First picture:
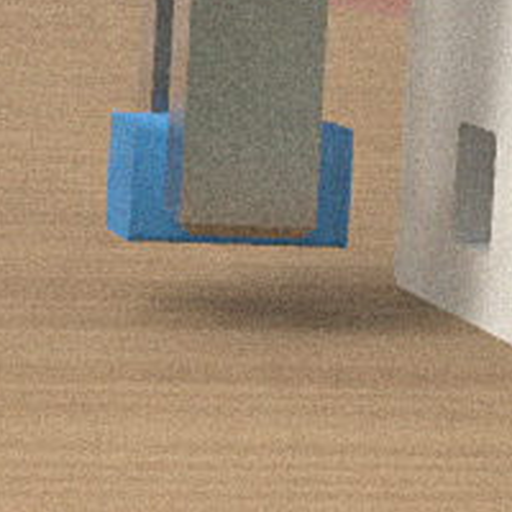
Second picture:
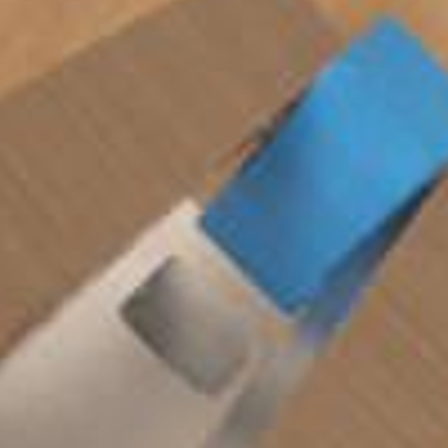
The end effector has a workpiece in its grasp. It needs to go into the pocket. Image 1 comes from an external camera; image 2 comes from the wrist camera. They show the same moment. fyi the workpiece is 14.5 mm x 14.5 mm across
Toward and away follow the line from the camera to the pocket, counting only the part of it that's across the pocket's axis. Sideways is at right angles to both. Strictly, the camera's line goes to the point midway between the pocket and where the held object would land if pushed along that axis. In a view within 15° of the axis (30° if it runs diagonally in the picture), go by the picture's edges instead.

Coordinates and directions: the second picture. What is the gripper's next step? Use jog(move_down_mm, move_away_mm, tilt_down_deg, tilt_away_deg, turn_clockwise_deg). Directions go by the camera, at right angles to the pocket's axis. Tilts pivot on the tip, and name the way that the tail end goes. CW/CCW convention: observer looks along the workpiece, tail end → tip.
jog(0.0, 0.0, 0, 0, 0)
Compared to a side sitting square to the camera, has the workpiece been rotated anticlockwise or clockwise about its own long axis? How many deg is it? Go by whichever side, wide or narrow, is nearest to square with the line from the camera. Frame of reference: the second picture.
0 deg
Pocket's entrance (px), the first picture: (474, 187)
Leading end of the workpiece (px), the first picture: (334, 183)
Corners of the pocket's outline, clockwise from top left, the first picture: (458, 120), (497, 132), (489, 257), (451, 240)
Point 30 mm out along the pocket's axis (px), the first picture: (240, 179)
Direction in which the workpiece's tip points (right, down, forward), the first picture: [0.98, 0.05, 0.20]
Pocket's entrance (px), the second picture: (191, 325)
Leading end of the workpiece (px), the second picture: (268, 240)
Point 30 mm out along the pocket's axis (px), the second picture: (329, 175)
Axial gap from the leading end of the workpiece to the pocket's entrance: 18 mm
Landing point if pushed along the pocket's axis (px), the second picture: (191, 325)
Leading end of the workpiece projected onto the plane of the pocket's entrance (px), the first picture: (474, 187)
